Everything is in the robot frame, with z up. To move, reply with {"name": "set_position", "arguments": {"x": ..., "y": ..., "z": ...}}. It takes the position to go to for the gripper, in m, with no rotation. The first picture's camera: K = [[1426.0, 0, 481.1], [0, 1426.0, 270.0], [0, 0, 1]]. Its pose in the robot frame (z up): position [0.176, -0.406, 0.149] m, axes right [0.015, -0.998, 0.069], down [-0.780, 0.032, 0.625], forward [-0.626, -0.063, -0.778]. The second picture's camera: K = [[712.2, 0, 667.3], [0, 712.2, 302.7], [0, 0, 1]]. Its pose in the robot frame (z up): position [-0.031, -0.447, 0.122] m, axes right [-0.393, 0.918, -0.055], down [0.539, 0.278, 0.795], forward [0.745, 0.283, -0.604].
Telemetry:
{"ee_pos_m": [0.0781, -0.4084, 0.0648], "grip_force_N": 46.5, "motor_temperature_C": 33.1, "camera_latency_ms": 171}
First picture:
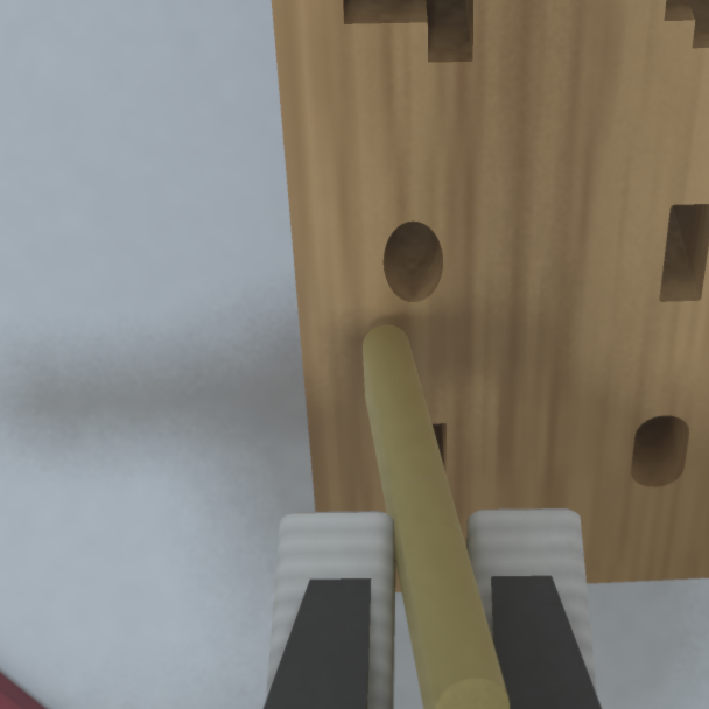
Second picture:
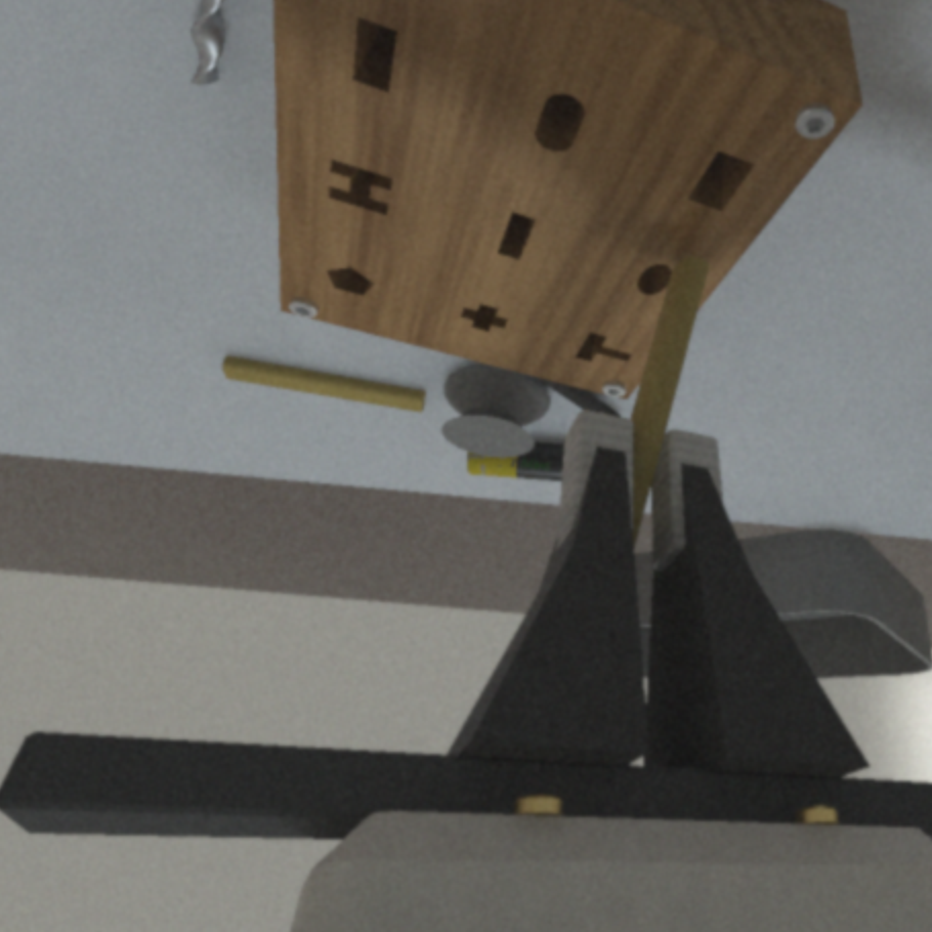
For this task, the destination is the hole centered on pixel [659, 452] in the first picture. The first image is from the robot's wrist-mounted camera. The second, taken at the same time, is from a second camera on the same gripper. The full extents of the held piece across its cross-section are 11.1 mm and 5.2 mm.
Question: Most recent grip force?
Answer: 46.5 N
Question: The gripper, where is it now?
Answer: [0.0781, -0.4084, 0.0648]
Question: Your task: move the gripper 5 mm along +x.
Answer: {"name": "set_position", "arguments": {"x": 0.0831, "y": -0.4084, "z": 0.0648}}
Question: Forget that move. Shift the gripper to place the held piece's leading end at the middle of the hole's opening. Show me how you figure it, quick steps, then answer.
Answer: Now at [0.0781, -0.4084, 0.0648]
Move by [-0.0192, -0.0332, -0.0042]
x: 0.0781 - 0.0192 = 0.0589
y: -0.4084 - 0.0332 = -0.4416
z: 0.0648 - 0.0042 = 0.0606
So: {"name": "set_position", "arguments": {"x": 0.0589, "y": -0.4416, "z": 0.0606}}
